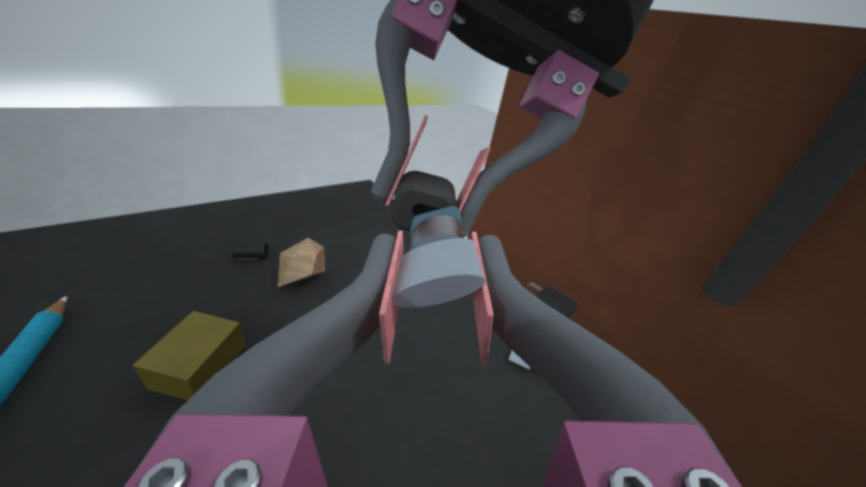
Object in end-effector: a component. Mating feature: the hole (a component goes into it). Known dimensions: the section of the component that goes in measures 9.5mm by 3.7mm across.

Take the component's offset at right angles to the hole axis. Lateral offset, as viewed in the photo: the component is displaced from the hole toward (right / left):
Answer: Right

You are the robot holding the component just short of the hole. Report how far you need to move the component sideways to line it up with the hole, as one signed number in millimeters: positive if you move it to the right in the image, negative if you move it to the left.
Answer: -3.1 mm

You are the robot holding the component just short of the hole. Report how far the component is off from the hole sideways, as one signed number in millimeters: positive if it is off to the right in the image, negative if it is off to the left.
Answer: +3.1 mm

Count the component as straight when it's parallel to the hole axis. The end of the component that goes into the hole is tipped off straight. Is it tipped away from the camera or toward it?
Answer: away

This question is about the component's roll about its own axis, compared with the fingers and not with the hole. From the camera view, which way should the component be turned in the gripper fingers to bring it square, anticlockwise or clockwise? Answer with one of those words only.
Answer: clockwise

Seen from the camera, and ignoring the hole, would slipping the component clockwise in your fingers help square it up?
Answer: Yes

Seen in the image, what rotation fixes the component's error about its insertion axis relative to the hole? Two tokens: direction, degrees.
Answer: clockwise 30.9
